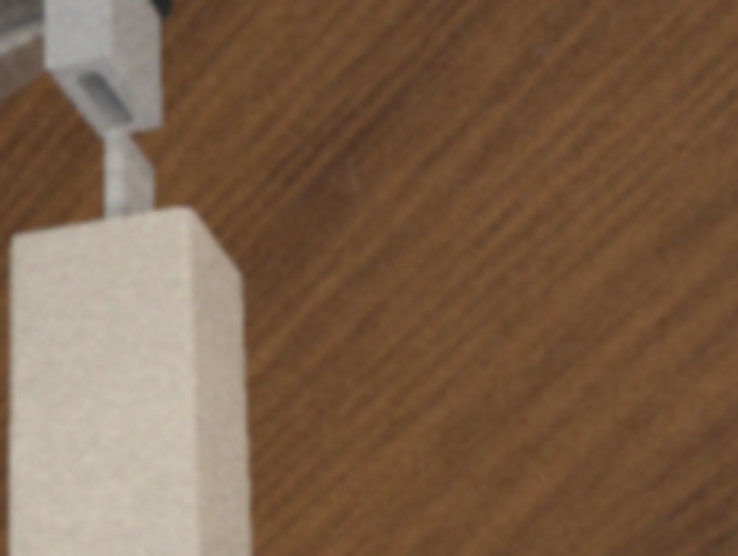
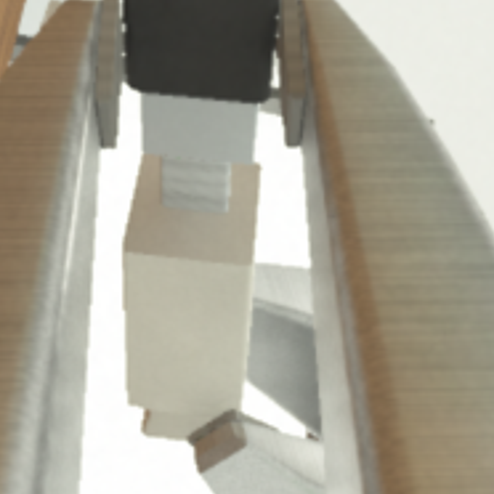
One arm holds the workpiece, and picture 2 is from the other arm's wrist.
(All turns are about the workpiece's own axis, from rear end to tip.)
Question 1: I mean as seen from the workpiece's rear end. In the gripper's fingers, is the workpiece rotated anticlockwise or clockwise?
Anticlockwise
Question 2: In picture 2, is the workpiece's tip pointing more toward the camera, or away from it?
Toward
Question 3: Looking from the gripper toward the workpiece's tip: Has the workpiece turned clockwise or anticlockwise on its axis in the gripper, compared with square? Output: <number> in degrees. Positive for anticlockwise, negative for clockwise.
+21
